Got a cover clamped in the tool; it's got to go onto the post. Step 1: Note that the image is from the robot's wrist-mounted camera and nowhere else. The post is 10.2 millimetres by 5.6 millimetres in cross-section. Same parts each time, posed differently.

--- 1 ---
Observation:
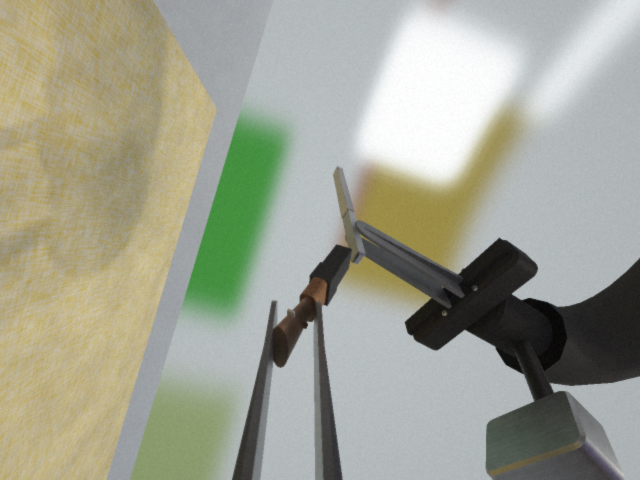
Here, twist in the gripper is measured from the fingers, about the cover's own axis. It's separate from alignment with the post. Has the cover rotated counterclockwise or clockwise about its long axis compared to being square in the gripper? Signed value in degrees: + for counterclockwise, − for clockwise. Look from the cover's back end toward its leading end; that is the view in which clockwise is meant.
0
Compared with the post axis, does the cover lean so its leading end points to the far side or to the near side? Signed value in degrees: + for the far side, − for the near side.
9
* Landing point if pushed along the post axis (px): (342, 253)

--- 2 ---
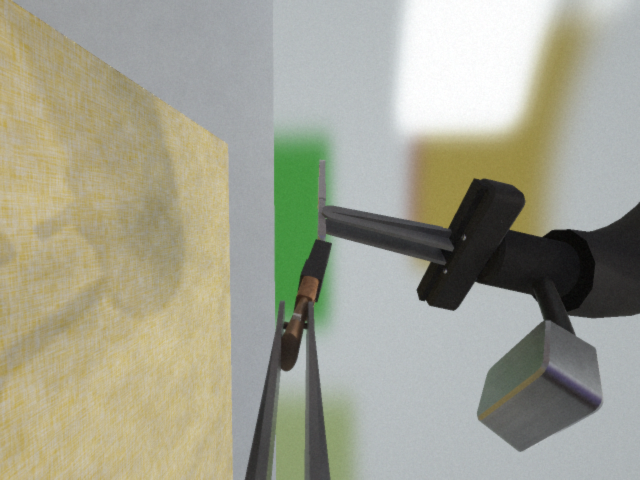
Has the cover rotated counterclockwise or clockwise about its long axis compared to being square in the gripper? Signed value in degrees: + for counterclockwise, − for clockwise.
-5
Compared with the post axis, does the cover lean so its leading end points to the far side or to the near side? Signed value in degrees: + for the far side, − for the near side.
1
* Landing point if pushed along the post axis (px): (322, 238)

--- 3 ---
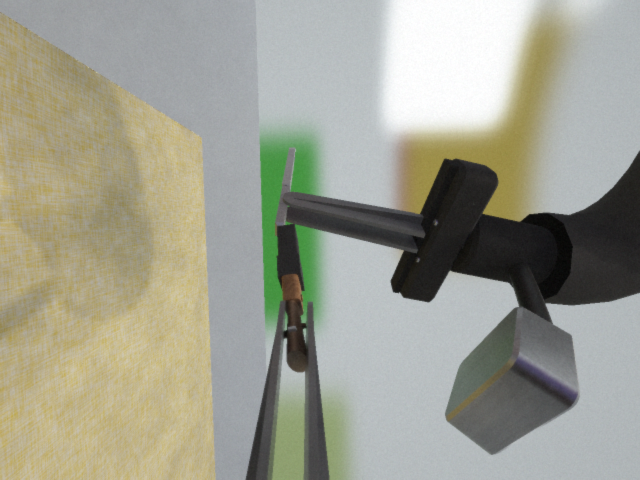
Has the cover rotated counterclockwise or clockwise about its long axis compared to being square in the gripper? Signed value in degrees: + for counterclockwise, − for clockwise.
10
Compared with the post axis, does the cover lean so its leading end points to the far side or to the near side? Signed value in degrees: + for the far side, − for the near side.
-13
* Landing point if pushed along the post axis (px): (288, 229)

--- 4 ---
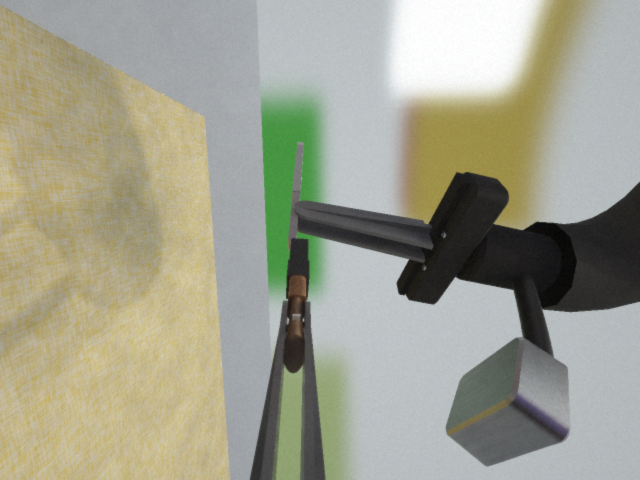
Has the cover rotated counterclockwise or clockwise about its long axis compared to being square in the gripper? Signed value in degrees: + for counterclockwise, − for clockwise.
0
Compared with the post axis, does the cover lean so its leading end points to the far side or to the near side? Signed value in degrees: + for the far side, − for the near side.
6
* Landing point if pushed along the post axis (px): (299, 245)

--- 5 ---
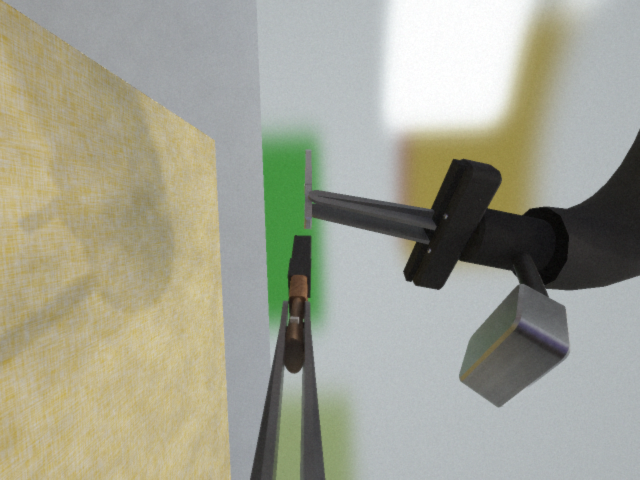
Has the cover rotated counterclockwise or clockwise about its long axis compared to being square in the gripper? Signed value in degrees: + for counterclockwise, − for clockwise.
3
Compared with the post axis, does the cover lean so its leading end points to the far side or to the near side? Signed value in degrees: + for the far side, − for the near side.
-3
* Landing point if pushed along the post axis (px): (303, 224)

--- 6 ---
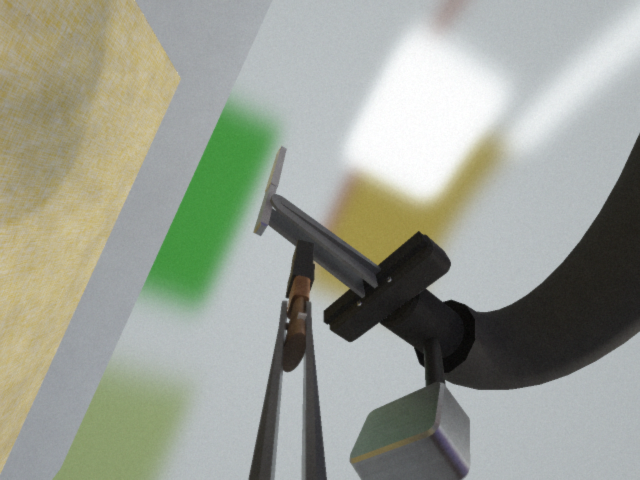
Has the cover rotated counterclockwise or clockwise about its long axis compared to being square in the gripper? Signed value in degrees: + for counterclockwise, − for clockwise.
-12
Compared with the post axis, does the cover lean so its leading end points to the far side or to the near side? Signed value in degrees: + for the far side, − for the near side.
2
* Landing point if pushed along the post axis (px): (303, 250)

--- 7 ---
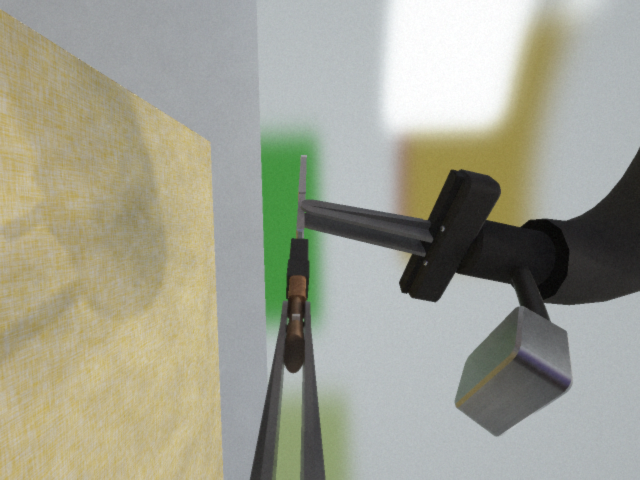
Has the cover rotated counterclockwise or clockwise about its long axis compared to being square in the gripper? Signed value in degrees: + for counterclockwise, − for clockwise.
0
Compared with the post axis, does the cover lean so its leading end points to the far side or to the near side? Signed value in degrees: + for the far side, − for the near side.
0
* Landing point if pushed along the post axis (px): (299, 236)

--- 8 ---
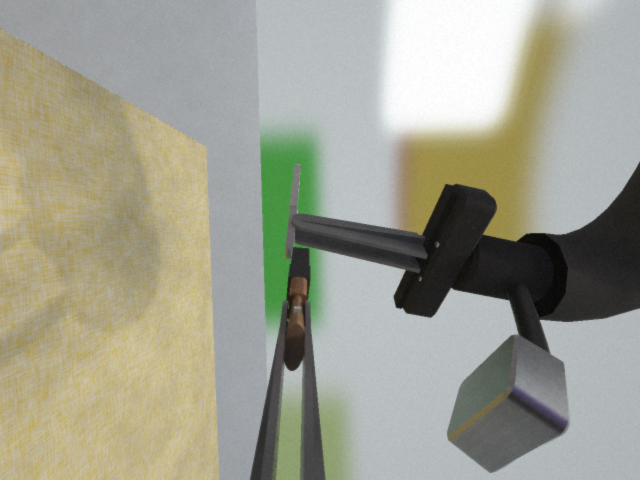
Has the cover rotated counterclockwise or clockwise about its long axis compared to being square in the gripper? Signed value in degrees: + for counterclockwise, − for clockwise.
-2
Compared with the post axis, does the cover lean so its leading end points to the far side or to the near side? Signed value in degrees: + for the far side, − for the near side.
8
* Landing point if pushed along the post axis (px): (300, 254)
